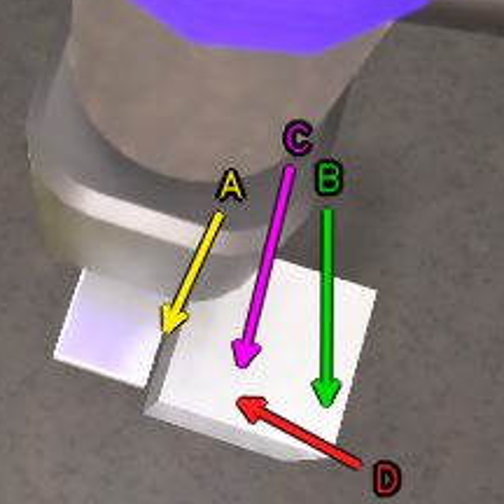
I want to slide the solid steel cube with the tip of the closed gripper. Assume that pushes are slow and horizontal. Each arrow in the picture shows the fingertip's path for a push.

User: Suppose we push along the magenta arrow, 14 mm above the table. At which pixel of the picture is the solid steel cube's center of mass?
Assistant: (249, 357)

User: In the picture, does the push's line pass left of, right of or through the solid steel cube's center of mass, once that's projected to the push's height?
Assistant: Through it

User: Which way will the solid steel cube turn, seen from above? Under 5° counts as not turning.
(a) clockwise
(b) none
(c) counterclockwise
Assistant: b
